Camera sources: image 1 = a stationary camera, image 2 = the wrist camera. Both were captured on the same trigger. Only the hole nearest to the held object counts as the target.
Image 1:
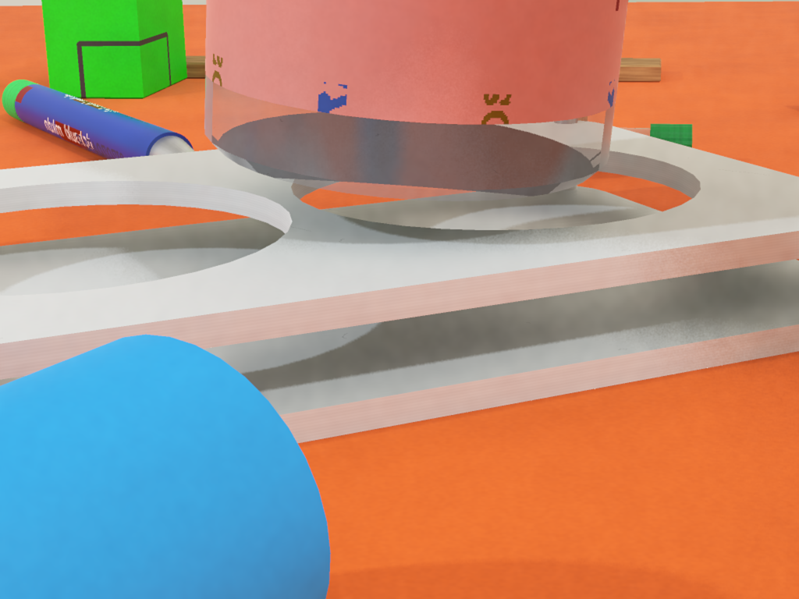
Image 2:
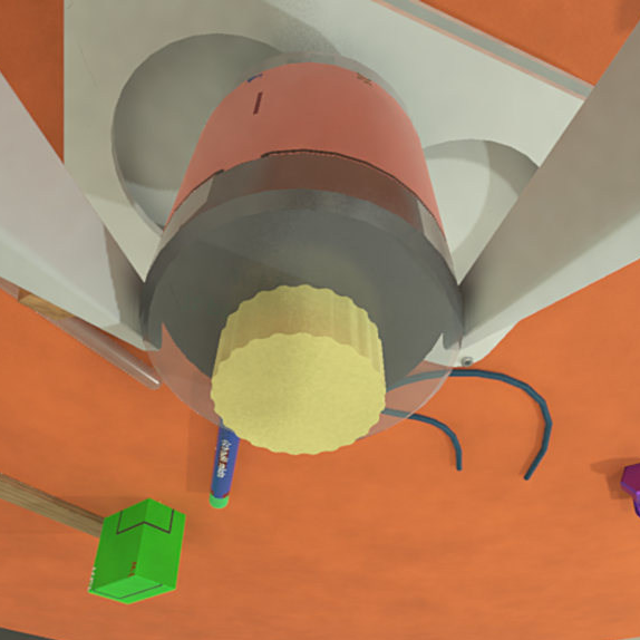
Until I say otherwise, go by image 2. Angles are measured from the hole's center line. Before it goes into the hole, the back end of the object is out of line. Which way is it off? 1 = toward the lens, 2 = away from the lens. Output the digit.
1
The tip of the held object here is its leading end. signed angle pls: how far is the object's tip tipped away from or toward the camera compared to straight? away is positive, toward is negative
+4.8°
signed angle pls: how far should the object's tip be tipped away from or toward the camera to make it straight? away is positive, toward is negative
-4.8°
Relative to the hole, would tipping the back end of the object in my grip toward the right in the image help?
Yes
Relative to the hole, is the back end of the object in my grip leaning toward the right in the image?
No
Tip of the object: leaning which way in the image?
Right
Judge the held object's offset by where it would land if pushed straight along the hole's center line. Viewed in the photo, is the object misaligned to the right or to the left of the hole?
Right
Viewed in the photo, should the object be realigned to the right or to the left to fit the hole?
Left
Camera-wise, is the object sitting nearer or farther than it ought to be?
nearer
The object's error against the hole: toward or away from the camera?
Toward
